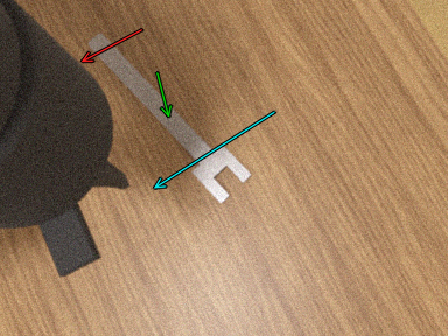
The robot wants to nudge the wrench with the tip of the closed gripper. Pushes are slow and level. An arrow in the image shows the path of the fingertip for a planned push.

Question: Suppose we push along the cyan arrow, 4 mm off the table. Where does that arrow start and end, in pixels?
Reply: From (274, 112) to (155, 187)

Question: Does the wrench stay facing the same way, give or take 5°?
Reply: No
